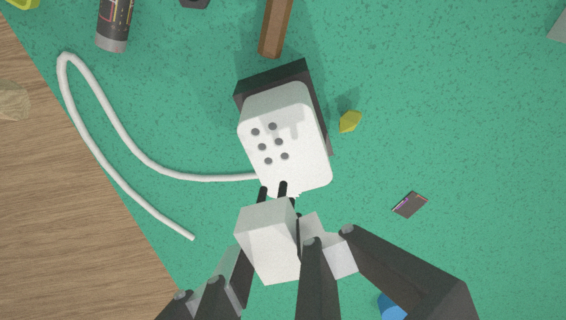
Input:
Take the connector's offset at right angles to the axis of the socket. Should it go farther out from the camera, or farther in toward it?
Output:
Farther in toward the camera, 13.8 mm.
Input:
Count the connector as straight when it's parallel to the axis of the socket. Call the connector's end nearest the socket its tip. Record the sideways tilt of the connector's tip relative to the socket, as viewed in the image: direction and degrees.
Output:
Right, 5°
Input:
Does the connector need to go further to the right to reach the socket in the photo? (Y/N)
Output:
N
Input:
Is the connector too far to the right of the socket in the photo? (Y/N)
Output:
Y
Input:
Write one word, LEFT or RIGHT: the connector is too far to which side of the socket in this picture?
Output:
RIGHT
